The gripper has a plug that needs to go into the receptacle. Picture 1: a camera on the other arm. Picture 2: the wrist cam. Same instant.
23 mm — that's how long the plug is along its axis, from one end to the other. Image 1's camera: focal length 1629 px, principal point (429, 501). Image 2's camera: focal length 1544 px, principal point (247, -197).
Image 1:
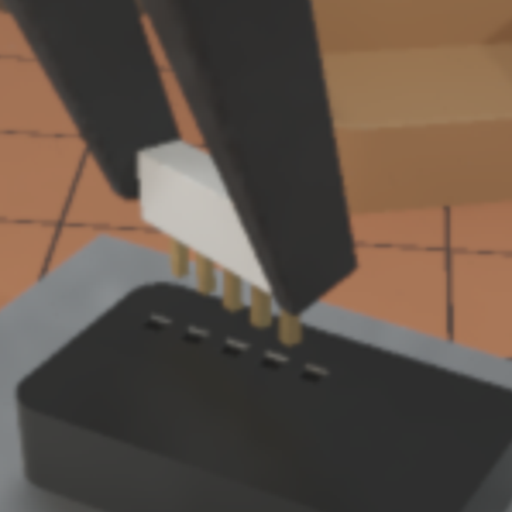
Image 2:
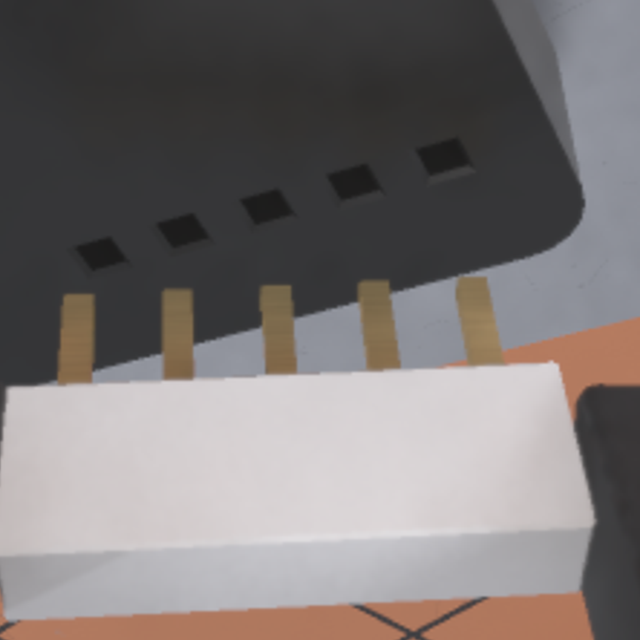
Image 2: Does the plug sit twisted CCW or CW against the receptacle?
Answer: It sits twisted 24° CW.
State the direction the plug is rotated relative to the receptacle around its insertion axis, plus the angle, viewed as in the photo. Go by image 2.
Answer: clockwise, 24°
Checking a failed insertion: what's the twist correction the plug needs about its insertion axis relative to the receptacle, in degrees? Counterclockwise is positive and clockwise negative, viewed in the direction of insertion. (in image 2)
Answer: 24°
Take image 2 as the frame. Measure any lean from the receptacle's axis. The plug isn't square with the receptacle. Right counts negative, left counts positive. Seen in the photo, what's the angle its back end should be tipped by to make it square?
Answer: 4°
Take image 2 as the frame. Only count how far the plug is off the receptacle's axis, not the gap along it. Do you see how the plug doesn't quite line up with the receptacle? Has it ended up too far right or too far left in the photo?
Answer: It's ended up too far right.
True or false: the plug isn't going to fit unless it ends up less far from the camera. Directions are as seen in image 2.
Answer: True
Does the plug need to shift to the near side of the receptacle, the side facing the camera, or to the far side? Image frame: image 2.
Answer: near
